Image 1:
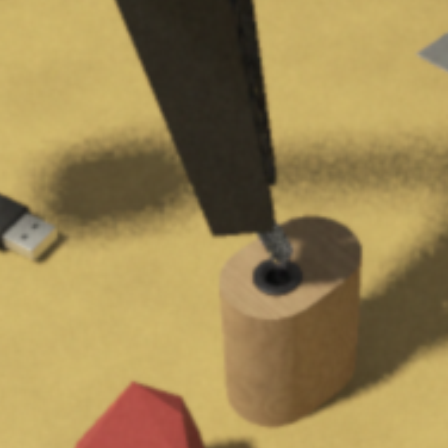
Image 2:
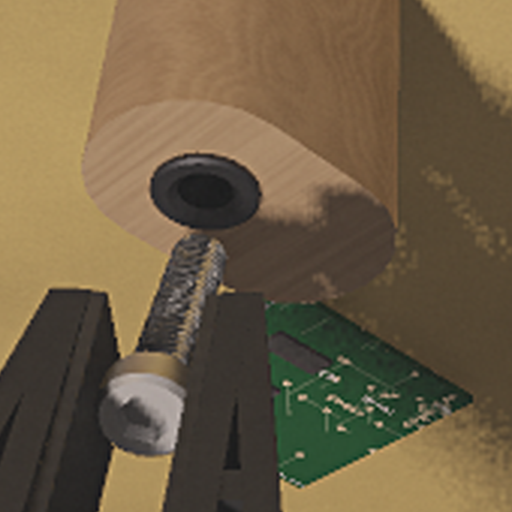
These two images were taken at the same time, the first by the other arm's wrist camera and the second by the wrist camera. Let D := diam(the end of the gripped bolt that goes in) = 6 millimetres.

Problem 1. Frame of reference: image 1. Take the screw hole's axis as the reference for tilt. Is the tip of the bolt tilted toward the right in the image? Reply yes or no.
yes
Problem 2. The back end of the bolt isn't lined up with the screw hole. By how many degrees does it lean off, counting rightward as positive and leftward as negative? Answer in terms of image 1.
-22°
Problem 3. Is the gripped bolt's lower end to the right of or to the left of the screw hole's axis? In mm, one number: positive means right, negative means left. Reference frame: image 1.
1
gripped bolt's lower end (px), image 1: [282, 253]
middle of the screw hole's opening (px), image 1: [277, 274]
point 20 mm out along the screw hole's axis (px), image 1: [276, 216]
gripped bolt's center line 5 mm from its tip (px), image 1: [274, 240]
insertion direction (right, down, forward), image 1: [0.08, 0.81, 0.58]
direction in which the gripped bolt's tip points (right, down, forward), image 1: [0.44, 0.73, 0.51]
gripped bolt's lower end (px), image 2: [199, 255]
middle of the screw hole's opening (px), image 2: [204, 197]
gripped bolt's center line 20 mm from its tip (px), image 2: [165, 357]
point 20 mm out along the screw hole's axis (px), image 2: [185, 344]
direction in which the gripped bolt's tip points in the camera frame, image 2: [-0.03, -0.46, 0.89]
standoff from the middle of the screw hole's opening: 7 mm
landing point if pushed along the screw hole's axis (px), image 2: [206, 205]
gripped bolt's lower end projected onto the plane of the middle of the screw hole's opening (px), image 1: [282, 274]
